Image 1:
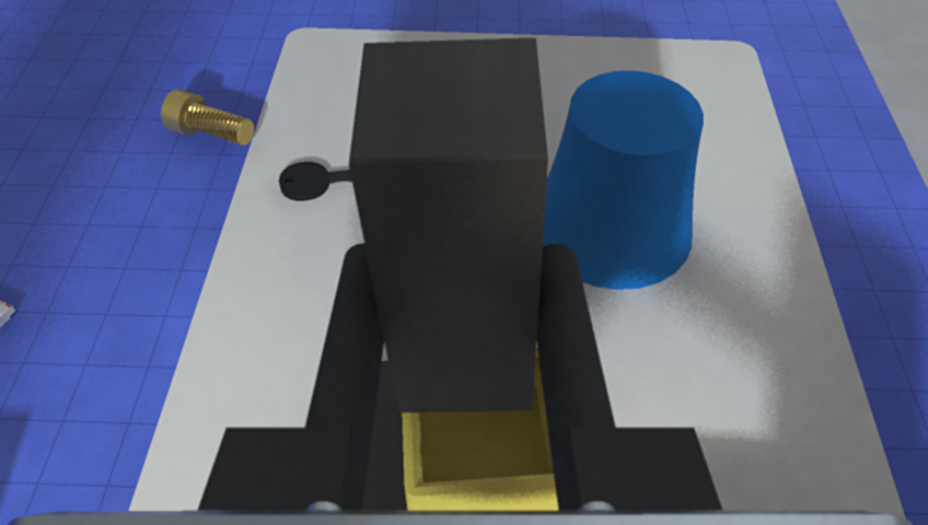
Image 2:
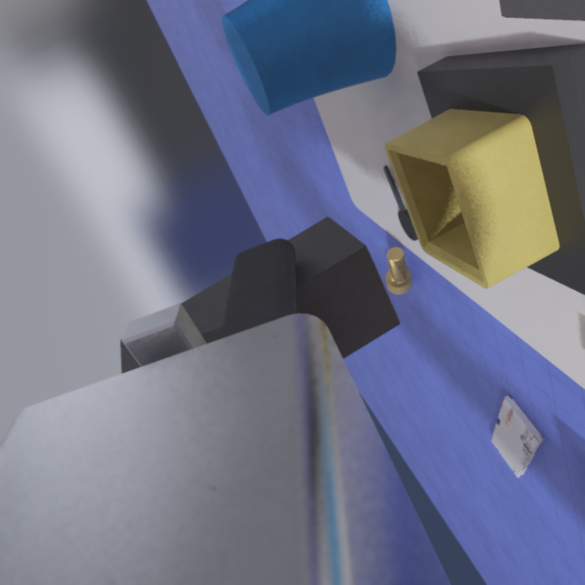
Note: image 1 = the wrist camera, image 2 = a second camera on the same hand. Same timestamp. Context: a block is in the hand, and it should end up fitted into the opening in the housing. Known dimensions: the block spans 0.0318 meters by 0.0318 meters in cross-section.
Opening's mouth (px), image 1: (485, 412)
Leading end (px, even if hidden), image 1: (465, 356)
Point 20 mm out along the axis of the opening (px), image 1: (487, 373)
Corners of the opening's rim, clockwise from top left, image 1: (416, 360), (541, 352), (561, 469), (421, 479)
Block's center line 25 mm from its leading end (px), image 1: (461, 297)
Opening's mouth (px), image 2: (433, 212)
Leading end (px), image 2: (363, 267)
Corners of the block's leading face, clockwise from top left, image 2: (329, 217), (366, 246), (400, 321), (361, 285)
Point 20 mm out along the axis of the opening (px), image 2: (381, 240)
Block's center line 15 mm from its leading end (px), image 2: (325, 290)
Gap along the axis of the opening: 29.2 mm
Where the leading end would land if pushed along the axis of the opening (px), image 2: (438, 227)
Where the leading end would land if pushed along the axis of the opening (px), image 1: (464, 414)
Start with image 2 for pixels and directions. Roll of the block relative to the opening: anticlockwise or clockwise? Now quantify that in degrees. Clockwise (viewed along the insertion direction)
Clockwise, 4°
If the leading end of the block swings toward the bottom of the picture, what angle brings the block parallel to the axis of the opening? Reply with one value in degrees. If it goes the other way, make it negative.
3
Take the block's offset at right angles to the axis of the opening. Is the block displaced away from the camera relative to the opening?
Yes
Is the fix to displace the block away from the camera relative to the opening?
No
